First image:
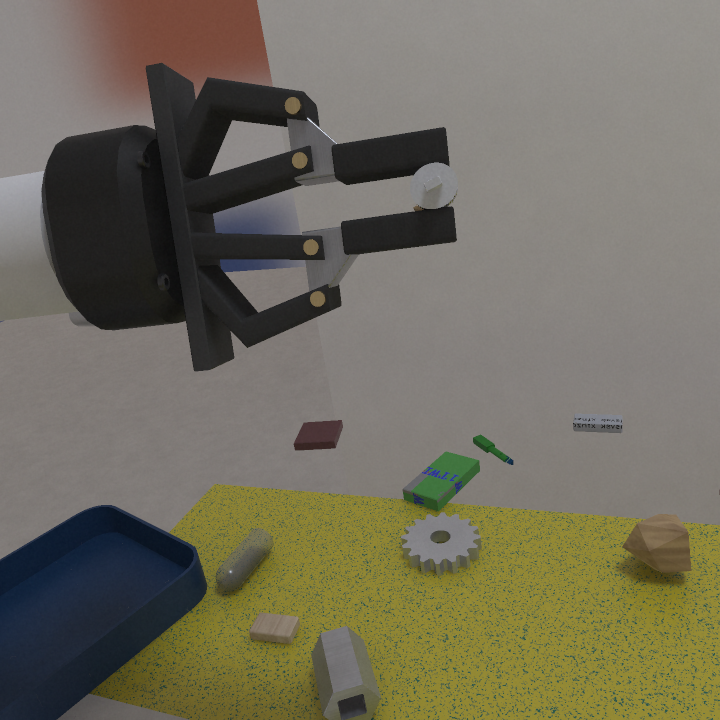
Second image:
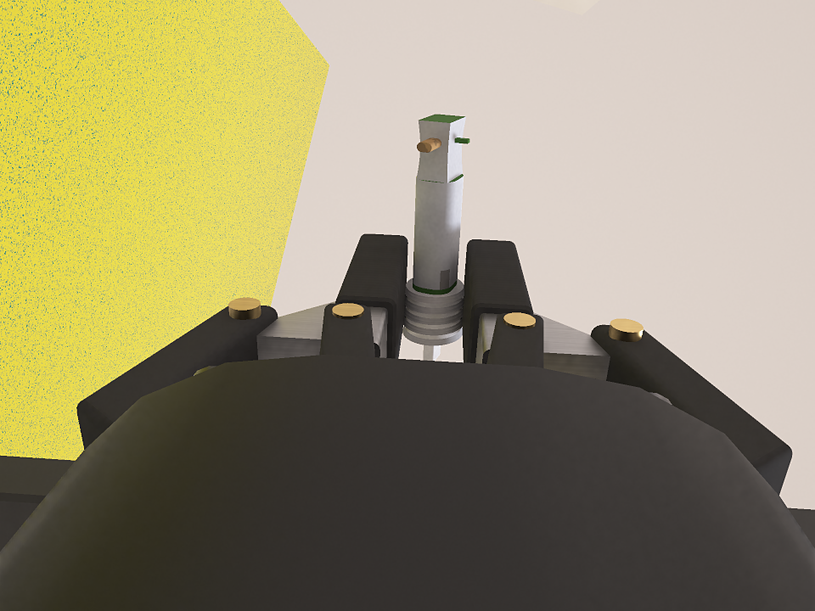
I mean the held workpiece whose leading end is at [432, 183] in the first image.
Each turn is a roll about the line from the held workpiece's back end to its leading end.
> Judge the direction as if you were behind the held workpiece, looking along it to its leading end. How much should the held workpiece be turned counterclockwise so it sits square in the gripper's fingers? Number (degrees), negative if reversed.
+19
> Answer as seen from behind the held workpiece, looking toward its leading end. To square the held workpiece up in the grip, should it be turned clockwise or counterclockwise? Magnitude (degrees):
19° counterclockwise
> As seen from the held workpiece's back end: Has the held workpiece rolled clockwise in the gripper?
yes
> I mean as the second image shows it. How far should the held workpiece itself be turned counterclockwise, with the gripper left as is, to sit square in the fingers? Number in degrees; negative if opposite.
+19
